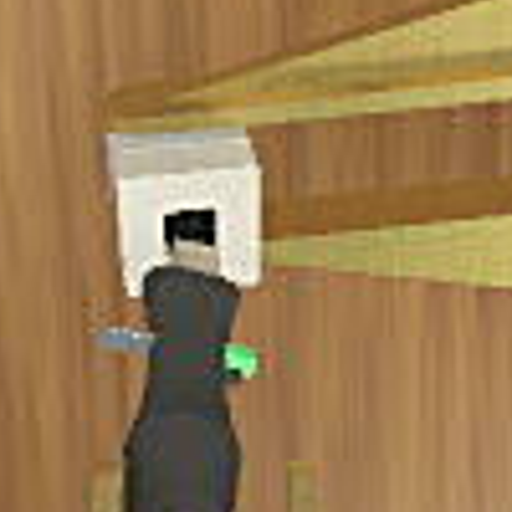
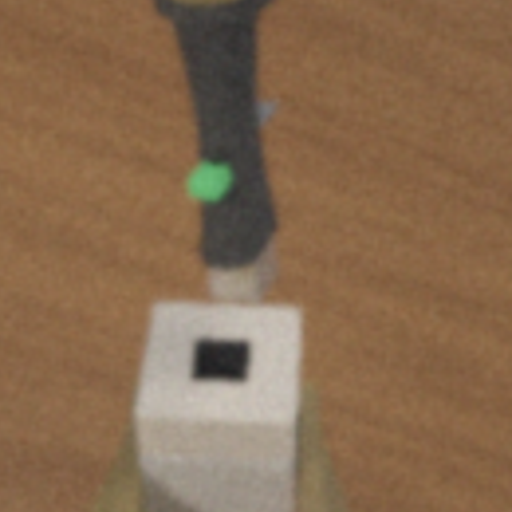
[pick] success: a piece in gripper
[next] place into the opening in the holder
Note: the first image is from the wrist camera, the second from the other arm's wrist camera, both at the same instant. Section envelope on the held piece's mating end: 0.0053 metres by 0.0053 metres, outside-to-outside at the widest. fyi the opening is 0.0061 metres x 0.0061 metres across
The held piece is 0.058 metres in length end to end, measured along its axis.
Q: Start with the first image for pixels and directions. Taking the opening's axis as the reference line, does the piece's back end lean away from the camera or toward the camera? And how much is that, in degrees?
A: Away, 3°
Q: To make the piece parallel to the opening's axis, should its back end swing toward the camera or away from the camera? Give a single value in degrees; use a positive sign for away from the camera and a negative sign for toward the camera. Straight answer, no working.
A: -3
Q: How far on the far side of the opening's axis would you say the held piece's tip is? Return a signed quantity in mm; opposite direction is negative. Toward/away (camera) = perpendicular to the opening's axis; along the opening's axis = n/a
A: -3
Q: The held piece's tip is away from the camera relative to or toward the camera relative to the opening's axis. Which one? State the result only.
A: Toward
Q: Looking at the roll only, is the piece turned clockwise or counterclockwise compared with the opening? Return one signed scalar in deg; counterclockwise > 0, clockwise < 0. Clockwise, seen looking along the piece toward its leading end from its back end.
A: -17
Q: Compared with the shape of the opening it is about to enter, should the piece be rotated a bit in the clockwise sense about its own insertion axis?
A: No
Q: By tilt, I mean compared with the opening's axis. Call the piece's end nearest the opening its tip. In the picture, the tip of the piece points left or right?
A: right
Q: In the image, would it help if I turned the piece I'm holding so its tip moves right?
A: No
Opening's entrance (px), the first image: (191, 232)
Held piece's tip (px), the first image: (192, 261)
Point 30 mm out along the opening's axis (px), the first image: (229, 383)
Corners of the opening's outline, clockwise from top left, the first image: (164, 213), (215, 208), (217, 251), (166, 257)
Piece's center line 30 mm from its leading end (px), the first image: (183, 451)
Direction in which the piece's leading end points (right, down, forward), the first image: [0.02, -0.61, 0.79]
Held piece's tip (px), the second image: (244, 285)
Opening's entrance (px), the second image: (221, 359)
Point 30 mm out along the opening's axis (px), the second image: (214, 132)
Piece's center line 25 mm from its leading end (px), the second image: (221, 55)
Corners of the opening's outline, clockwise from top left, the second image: (195, 337), (252, 340), (248, 383), (190, 380)
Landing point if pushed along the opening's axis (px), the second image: (245, 353)
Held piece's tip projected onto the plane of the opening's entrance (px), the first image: (181, 215)
